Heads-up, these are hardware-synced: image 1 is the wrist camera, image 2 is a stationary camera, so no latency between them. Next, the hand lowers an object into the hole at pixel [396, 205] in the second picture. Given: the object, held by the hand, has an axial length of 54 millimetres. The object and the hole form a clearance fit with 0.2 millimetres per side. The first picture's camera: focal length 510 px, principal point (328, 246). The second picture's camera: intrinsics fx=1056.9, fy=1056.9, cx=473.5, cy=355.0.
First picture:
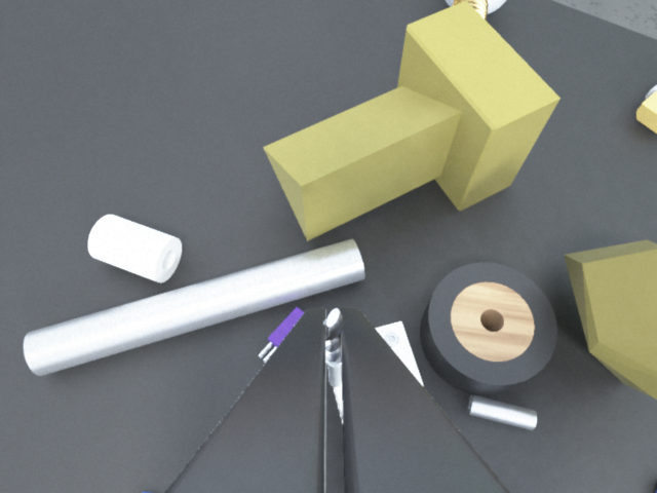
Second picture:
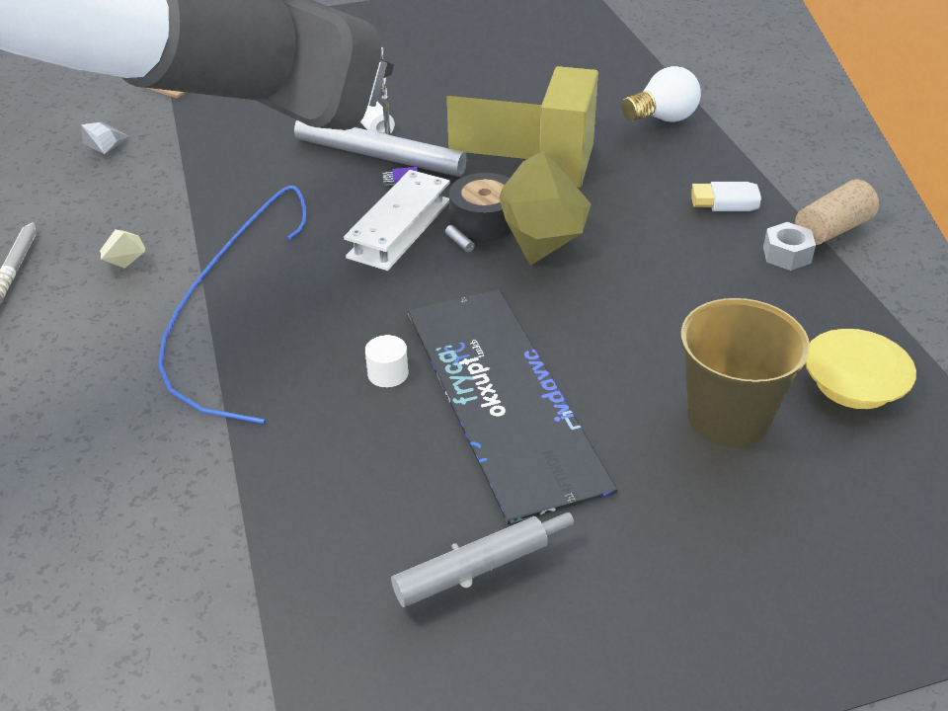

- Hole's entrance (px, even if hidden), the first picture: (390, 447)
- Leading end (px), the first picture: (335, 380)
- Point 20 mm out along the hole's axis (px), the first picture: (397, 442)
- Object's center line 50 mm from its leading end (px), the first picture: (333, 325)
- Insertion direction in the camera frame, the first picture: [0.01, 0.43, 0.90]
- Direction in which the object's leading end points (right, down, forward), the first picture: [0.02, 0.43, 0.90]
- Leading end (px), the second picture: (387, 133)
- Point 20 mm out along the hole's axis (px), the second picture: (393, 177)
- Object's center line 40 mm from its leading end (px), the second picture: (382, 71)
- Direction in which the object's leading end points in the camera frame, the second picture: [0.02, 0.74, 0.67]
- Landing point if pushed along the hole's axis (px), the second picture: (392, 185)
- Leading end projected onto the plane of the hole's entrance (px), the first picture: (335, 402)

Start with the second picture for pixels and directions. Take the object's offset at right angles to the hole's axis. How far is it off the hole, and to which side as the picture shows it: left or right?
1.5 mm to the left

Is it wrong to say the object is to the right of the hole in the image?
Yes

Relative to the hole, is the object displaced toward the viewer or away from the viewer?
Away from the viewer

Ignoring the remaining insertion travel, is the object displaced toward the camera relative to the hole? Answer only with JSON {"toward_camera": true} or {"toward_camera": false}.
{"toward_camera": false}

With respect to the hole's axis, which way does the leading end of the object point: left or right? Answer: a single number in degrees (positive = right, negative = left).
0

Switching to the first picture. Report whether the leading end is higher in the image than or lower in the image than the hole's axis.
Higher

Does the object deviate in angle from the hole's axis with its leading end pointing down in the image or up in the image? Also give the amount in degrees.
0°
